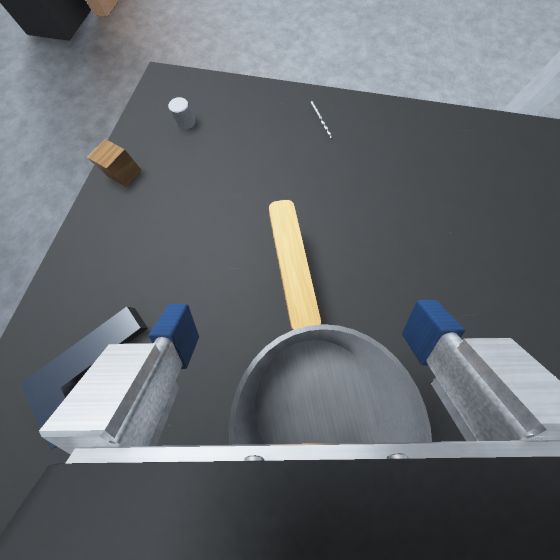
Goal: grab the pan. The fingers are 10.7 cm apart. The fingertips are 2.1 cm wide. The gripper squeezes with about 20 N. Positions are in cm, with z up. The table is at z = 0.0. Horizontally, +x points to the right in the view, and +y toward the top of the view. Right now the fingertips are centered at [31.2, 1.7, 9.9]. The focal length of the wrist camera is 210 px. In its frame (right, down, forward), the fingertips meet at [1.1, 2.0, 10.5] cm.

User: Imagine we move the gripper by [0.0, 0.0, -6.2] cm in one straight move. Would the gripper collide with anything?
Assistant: Yes

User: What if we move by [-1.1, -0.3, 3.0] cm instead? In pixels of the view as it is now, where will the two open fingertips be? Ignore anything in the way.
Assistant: [129, 323] and [426, 319]

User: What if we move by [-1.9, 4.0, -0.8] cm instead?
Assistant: [174, 253] and [356, 250]

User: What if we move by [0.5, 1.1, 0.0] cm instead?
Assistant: [207, 299] and [415, 296]

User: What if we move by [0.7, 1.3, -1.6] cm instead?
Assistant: [218, 300] and [399, 298]
